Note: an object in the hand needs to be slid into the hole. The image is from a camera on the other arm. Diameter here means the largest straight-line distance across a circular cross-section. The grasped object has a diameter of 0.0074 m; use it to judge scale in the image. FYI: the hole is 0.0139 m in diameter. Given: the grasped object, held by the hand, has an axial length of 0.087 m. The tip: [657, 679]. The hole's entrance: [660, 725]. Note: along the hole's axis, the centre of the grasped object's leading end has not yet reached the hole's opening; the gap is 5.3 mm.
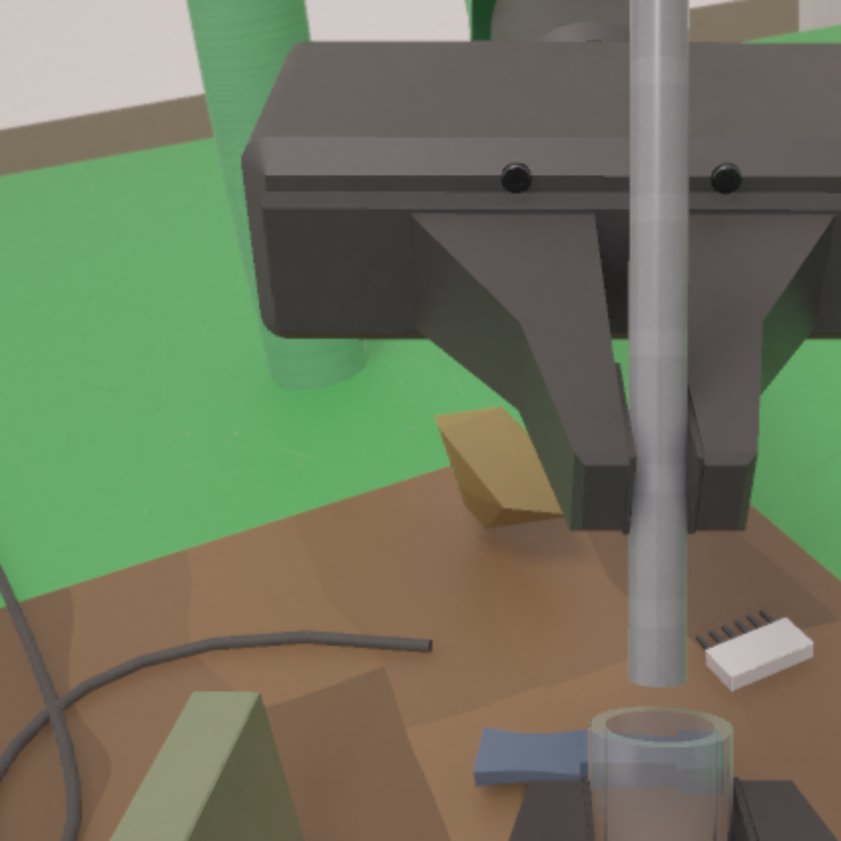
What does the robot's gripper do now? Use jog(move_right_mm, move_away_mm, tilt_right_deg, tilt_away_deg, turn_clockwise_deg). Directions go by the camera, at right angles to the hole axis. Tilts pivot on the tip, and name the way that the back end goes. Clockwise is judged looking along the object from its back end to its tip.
jog(0.4, -1.9, 0, 0, 0)
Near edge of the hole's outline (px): [660, 742]
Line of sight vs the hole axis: 74.0°
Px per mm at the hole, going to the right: 8.0
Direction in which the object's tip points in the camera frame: [0.00, 1.00, 0.02]
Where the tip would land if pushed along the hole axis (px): [657, 721]
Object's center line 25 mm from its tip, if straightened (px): [657, 484]
